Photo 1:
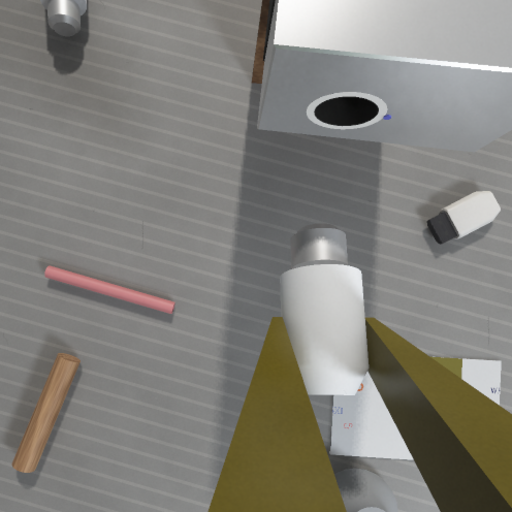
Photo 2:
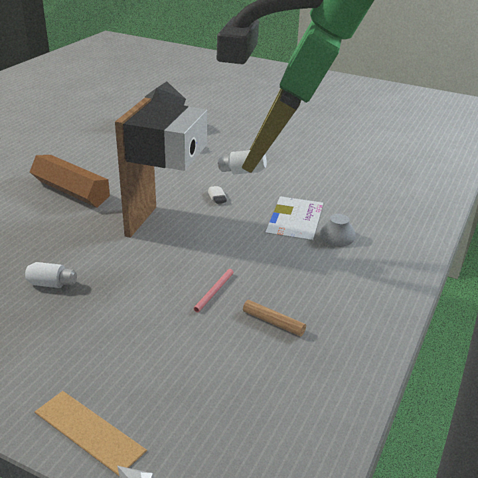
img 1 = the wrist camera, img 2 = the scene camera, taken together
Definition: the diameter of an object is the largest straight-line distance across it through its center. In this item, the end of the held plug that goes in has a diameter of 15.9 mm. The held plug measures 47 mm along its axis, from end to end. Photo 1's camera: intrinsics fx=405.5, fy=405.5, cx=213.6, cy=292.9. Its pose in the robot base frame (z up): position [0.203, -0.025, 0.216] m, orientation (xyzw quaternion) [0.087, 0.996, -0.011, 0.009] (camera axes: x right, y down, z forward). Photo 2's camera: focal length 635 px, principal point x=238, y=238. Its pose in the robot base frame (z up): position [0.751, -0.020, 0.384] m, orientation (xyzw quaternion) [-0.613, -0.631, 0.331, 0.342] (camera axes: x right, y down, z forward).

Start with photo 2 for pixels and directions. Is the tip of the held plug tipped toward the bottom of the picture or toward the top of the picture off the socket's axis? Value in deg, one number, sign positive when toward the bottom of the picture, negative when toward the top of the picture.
14
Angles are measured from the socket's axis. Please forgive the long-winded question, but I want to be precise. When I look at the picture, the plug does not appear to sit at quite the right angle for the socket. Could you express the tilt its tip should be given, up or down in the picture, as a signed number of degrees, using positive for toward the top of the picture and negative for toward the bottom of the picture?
+14°
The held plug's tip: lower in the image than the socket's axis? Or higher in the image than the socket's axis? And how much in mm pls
Lower, 12.9 mm
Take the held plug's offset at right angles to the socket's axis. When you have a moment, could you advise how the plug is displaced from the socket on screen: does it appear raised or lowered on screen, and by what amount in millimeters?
Lowered, 12.9 mm
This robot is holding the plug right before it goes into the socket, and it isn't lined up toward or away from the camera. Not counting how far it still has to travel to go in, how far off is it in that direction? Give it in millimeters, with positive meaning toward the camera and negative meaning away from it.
-5.5 mm
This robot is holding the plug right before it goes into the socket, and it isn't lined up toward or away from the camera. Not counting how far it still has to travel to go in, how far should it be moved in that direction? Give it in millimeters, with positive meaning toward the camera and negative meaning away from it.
+5.5 mm
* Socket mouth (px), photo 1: x=345, y=112
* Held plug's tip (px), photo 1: x=317, y=230
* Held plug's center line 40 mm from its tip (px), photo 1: x=324, y=367
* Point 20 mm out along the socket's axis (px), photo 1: x=337, y=187
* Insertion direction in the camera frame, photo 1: [0.11, -0.99, 0.02]
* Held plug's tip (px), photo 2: x=219, y=164
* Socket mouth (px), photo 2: x=192, y=147
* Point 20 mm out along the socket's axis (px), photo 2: x=211, y=150
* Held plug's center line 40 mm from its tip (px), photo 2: x=257, y=160
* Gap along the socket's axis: 29.2 mm
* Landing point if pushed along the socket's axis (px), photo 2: x=192, y=160
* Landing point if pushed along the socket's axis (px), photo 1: x=328, y=133
